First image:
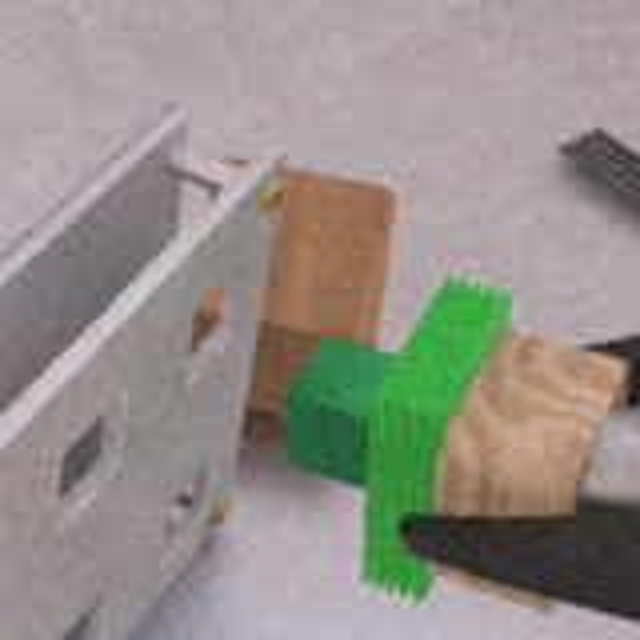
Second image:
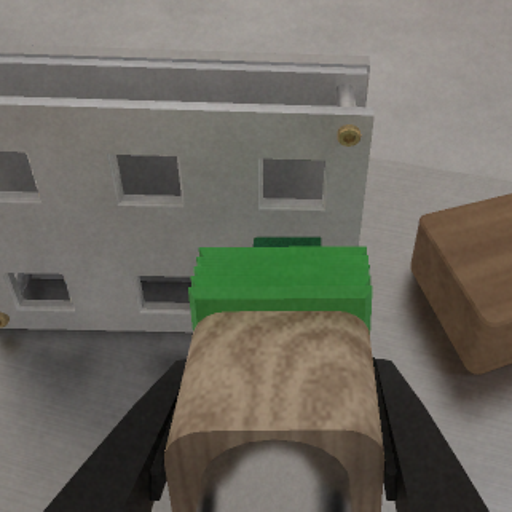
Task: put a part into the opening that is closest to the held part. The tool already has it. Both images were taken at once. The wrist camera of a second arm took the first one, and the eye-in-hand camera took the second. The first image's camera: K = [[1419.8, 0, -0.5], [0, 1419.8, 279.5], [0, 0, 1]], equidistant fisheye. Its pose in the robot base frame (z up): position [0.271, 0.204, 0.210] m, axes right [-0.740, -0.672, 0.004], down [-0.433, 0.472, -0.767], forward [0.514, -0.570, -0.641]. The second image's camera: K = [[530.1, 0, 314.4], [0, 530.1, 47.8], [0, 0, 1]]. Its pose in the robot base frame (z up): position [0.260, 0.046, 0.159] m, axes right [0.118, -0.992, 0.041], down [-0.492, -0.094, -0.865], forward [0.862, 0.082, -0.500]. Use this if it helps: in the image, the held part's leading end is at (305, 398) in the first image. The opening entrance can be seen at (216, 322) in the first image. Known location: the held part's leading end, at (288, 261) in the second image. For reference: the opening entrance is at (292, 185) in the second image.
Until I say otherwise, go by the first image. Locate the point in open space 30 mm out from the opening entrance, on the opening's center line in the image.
(389, 398)

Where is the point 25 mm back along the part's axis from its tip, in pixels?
(453, 445)

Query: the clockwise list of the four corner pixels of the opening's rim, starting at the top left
(245, 258), (234, 332), (187, 386), (197, 311)

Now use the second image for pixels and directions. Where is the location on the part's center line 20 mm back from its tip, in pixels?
(284, 338)

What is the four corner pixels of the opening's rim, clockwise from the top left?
(261, 161), (325, 162), (322, 208), (261, 207)

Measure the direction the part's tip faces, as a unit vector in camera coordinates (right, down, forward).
[-0.01, -0.36, 0.93]

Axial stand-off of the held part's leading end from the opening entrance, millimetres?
17.0 mm

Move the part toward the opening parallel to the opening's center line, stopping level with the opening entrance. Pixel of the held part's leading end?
(291, 205)

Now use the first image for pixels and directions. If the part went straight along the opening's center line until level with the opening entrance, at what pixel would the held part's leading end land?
(211, 356)

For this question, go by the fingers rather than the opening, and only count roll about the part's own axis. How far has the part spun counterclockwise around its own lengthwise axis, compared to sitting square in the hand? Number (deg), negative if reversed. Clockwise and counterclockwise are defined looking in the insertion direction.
0

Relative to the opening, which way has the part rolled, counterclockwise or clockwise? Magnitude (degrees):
2 degrees counterclockwise

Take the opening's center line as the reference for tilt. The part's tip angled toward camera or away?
away

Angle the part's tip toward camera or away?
toward

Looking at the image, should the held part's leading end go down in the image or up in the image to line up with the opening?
Up

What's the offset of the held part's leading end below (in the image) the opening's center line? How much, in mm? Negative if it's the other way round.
5.2

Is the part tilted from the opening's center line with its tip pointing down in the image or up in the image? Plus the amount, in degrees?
6 degrees down

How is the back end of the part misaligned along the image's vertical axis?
Tilted up

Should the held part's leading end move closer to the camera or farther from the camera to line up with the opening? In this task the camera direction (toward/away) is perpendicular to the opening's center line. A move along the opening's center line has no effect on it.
Closer

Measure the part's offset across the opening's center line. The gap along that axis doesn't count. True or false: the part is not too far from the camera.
False

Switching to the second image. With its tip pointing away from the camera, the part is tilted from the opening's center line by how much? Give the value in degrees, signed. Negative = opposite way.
9

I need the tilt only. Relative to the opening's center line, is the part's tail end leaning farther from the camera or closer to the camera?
Closer
